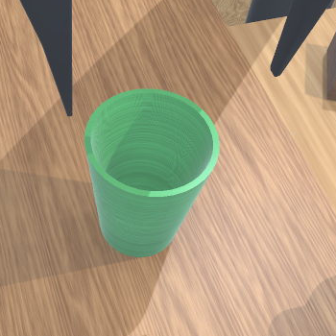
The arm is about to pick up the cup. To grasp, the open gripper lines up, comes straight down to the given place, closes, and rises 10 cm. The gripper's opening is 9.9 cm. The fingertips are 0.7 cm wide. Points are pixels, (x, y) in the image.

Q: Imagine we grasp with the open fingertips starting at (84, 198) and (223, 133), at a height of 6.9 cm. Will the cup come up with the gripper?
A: Yes.
